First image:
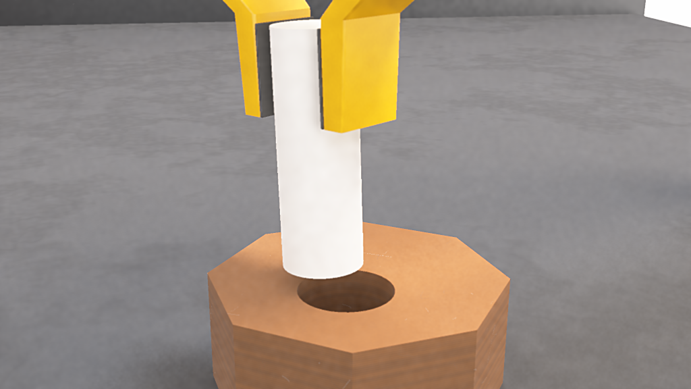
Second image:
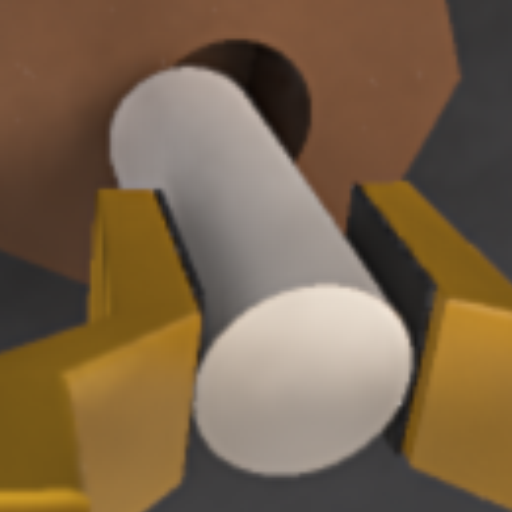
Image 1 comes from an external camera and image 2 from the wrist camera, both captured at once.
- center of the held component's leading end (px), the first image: [323, 262]
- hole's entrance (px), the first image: [346, 289]
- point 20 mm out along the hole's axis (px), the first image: [346, 226]
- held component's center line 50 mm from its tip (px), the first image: [316, 96]
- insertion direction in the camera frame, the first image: [0.00, 0.95, 0.33]
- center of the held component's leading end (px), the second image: [183, 139]
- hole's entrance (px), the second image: [229, 123]
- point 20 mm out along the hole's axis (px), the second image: [265, 170]
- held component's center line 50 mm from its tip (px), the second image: [260, 292]
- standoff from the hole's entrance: 5.9 mm
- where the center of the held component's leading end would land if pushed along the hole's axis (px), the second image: [175, 126]
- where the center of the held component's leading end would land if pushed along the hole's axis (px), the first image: [323, 280]
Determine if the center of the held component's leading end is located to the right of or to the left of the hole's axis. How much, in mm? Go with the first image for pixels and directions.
left, 6.8 mm
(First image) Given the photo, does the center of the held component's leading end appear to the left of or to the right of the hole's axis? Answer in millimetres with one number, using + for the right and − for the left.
-6.8
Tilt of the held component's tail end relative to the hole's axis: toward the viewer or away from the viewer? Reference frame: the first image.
away
